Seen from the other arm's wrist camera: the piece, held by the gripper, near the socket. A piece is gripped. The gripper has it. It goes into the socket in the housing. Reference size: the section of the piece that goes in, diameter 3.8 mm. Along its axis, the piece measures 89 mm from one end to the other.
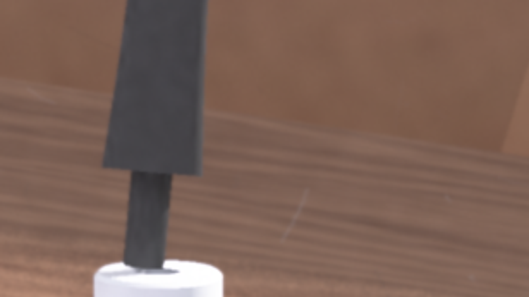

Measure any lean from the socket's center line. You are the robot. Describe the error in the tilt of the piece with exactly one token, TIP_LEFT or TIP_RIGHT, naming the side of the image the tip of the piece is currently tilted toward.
TIP_LEFT
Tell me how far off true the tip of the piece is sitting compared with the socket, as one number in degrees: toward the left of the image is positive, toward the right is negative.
5°
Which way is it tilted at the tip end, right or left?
left
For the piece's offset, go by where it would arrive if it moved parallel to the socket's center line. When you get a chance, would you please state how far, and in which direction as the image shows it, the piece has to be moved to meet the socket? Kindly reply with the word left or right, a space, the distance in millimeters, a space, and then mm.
right 1.3 mm
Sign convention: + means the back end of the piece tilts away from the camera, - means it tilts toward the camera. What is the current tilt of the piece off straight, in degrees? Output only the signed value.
+5
